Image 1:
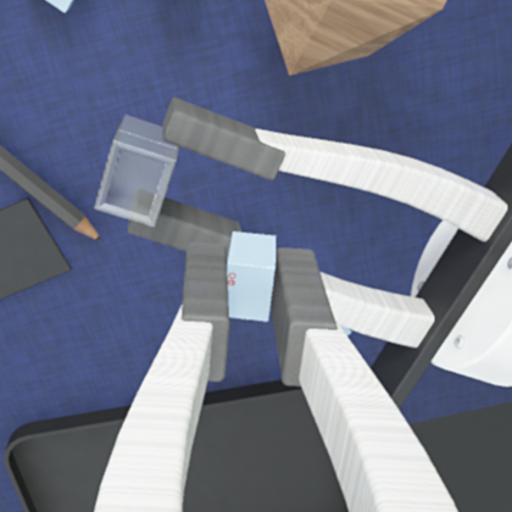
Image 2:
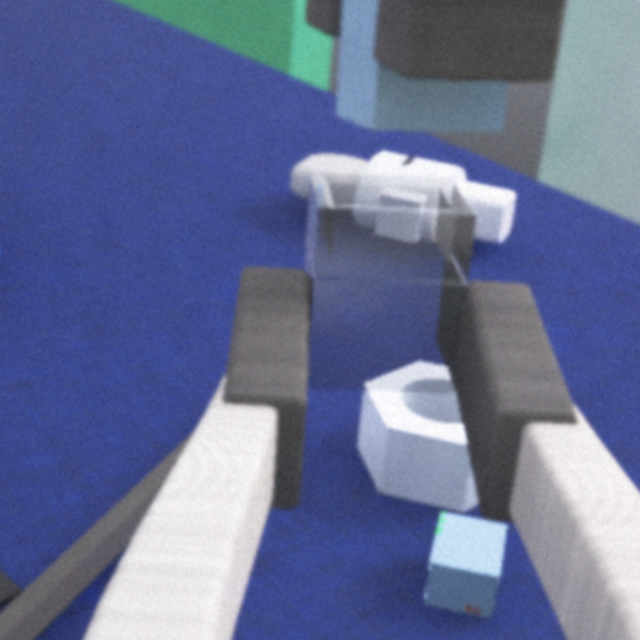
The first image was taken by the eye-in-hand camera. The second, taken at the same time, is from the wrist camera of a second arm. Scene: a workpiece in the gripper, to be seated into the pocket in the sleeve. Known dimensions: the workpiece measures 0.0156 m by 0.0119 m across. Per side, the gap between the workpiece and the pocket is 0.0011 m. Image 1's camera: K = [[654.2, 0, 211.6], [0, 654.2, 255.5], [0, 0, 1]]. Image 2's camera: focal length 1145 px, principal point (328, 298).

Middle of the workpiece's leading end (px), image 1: (251, 258)
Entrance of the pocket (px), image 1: (134, 185)
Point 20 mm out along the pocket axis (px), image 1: (125, 211)
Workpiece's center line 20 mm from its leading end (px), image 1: (248, 292)
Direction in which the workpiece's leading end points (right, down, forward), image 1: [0.10, -0.42, 0.90]
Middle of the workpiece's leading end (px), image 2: (417, 124)
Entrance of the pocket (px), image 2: (390, 190)
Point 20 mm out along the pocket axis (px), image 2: (402, 57)
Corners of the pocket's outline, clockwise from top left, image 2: (328, 175), (440, 180), (456, 207), (334, 201)
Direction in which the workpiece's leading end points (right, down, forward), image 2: [-0.06, 0.96, 0.28]
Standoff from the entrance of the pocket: 19 mm
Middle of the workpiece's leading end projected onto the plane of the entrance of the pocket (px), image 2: (402, 278)
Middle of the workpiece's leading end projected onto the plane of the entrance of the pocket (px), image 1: (248, 231)
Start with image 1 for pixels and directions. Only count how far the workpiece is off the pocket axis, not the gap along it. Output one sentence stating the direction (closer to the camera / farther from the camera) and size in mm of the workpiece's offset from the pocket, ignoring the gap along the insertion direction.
The workpiece is 11 mm farther from the camera.
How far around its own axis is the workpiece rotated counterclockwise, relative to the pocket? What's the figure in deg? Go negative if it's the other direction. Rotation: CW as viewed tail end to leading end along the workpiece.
+15
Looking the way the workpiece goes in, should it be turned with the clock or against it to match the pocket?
With it
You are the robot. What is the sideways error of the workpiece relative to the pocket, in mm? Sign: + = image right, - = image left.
+36 mm
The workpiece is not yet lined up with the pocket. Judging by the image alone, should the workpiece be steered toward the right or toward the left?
Toward the left
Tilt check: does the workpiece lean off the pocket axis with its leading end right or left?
Right
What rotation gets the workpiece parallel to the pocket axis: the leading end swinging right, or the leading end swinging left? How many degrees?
Left, 5°
